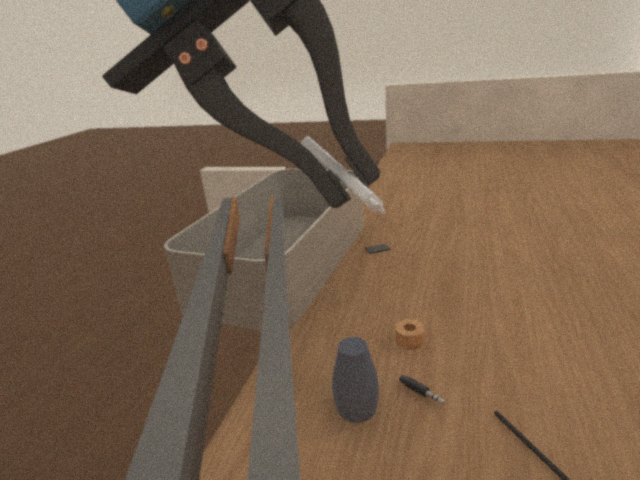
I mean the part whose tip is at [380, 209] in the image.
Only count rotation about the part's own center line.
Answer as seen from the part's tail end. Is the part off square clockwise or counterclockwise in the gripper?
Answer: Clockwise
